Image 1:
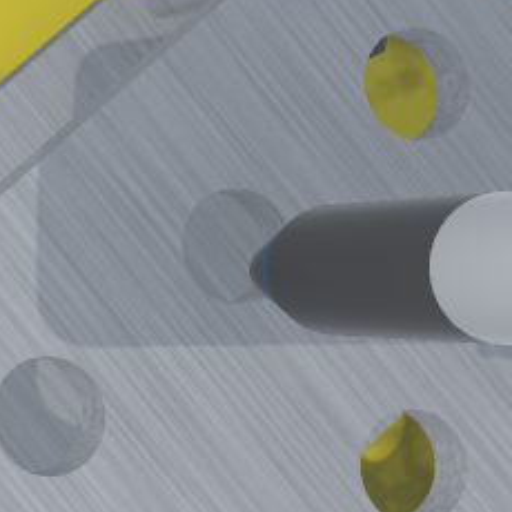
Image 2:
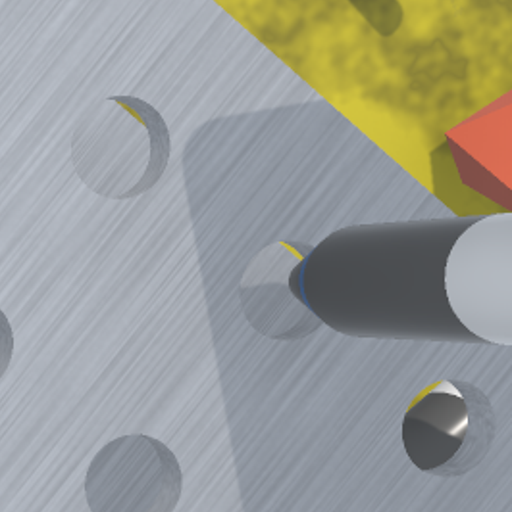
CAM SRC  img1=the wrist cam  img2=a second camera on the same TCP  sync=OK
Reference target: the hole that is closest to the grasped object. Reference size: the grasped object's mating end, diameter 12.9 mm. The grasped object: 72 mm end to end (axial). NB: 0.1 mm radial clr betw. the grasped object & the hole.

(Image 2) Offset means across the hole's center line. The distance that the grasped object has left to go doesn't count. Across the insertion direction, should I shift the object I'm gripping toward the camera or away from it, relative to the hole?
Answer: I should shift it away from the camera.

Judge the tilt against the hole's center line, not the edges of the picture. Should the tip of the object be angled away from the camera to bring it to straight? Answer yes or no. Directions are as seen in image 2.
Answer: no

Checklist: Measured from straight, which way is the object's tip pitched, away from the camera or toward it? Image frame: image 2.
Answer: The tip is pitched 4° away from the camera.

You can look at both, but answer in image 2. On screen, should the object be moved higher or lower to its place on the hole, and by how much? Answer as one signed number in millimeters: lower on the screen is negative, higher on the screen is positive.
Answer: -1.3 mm

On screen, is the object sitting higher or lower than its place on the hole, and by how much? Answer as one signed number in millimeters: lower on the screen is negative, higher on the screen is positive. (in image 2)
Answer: +1.3 mm

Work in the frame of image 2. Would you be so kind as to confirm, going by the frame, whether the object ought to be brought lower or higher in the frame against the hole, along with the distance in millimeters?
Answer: Lower, 1.3 mm

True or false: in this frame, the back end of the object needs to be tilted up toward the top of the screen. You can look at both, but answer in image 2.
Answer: False
